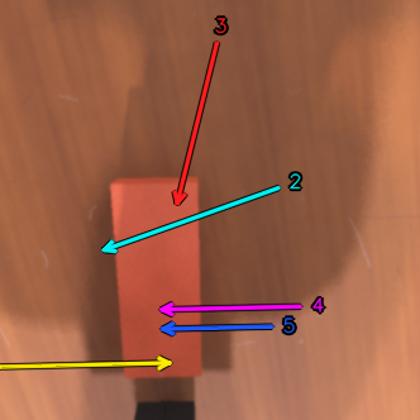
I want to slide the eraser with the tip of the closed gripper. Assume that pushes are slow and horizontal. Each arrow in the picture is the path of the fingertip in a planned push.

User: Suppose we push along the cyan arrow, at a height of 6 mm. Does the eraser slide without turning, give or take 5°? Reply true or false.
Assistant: false
